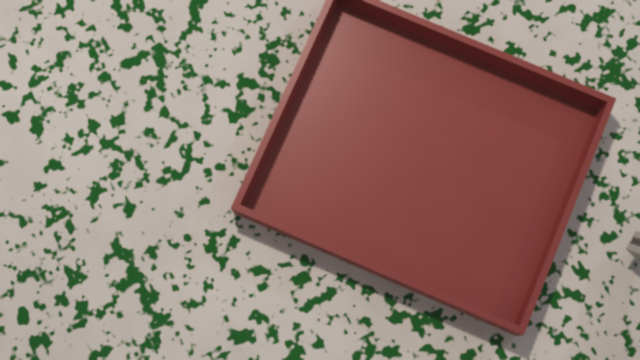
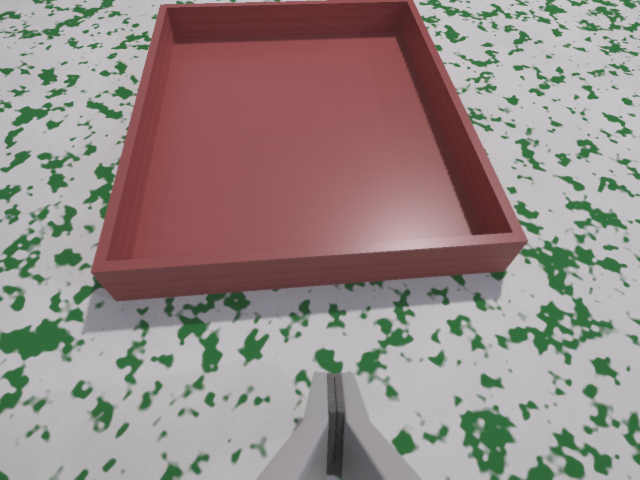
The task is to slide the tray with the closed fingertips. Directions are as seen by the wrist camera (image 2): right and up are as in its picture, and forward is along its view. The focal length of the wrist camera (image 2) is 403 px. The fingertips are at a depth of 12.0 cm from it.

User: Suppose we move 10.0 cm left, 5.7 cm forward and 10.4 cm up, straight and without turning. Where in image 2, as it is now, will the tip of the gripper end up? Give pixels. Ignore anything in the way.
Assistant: (102, 112)

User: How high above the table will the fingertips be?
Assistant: 2.0 cm

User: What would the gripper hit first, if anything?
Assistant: The tray

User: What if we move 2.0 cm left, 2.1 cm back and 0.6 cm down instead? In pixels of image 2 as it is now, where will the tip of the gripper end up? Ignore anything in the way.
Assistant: (253, 459)

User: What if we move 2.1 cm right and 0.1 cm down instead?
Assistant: (402, 402)

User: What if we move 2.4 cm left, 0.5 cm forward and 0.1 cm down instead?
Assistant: (254, 399)
